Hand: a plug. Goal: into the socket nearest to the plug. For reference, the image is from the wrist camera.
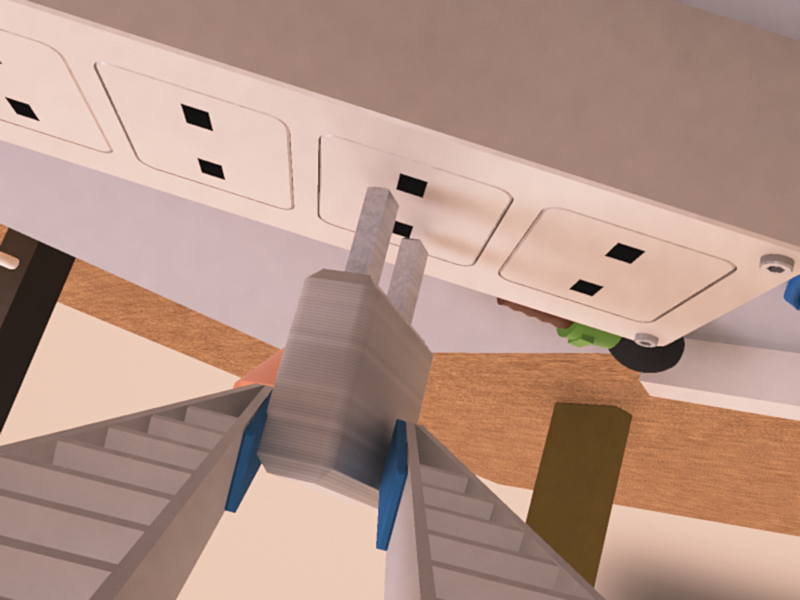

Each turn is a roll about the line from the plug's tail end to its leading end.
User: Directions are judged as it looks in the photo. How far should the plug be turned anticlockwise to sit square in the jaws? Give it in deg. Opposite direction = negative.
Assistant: -21.6
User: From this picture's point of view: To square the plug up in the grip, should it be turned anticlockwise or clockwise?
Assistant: clockwise
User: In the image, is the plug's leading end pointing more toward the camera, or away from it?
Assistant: away
